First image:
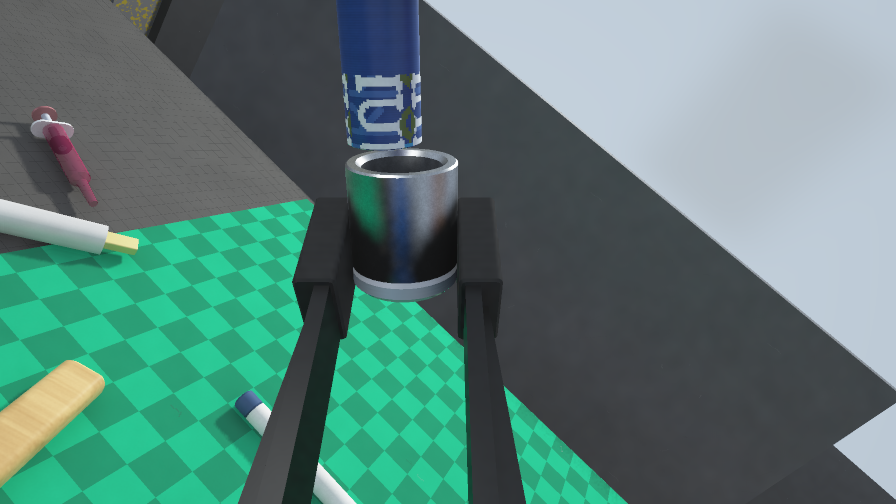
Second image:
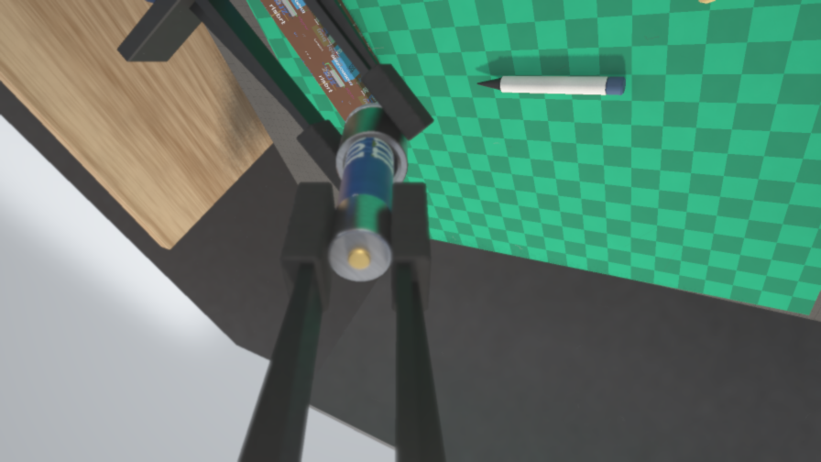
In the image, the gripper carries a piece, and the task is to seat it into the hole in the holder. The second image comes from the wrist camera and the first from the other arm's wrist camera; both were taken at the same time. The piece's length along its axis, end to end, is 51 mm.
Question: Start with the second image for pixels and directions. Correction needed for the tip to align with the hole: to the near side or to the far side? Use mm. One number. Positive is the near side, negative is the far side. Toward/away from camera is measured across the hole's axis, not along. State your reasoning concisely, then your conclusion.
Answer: The second image: tip at (370, 158), hole at (372, 165)
The first image: tip at (384, 143), hole at (401, 160)
Let g be the gap along the axis, d the offset away from the second image's camera, and s the offset to the right in the second image
s ≈ -0.8 mm
In the second image it looks -2.1 mm out along the axis: 0.45 g + 0.89 d + 0.01 s = -2.1
In the first image it looks 3.4 mm out along the axis: 0.97 g + 0.14 d + 0.2 s = 3.4
Solving: g = 4.3 mm, d = -4.5 mm
Answer: -4.5

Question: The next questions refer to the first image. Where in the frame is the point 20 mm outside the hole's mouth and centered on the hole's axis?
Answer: (398, 56)

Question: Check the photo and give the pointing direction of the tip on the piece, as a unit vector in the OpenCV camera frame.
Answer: [0.01, 0.92, 0.40]

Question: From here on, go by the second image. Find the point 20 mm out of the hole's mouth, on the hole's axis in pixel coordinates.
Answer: (368, 197)

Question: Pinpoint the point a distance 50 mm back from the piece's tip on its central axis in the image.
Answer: (359, 257)

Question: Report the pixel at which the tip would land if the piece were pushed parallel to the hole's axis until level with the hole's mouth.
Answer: (370, 152)

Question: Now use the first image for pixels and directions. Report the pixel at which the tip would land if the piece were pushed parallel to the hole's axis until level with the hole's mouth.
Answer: (385, 165)
